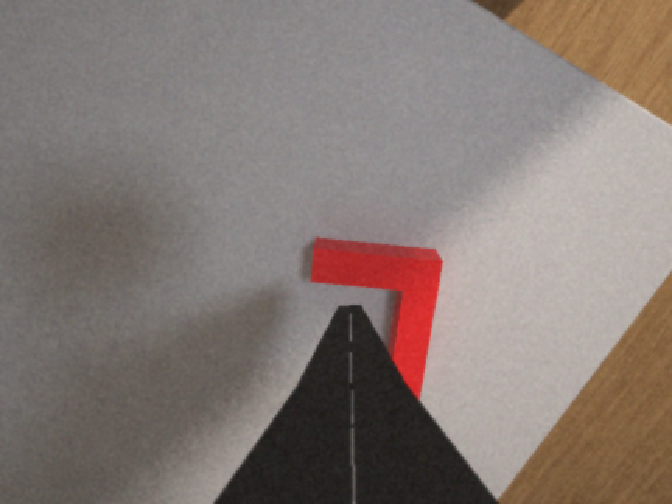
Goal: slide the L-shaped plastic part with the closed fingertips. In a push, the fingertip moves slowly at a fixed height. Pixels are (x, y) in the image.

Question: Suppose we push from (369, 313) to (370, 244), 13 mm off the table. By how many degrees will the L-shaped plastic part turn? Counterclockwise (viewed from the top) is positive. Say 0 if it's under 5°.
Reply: -12
